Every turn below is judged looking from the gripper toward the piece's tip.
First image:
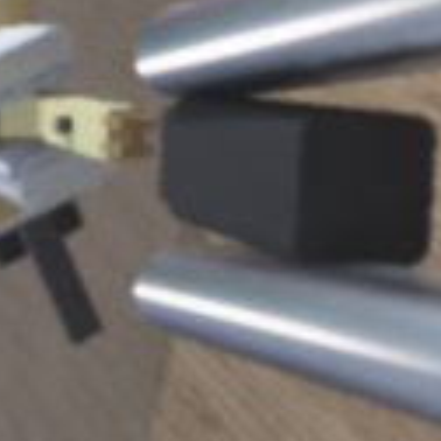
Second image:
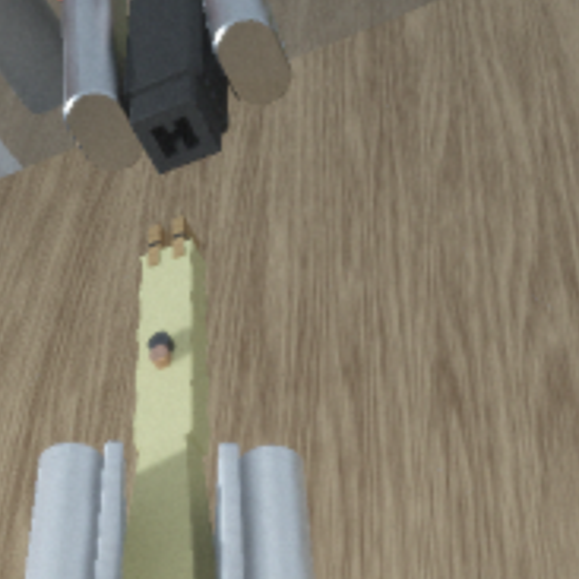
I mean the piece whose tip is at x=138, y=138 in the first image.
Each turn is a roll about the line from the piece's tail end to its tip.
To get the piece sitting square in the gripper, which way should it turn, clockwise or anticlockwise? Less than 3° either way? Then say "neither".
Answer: Clockwise
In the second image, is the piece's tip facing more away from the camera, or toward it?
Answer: Away
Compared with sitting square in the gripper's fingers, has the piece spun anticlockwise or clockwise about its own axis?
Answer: Anticlockwise
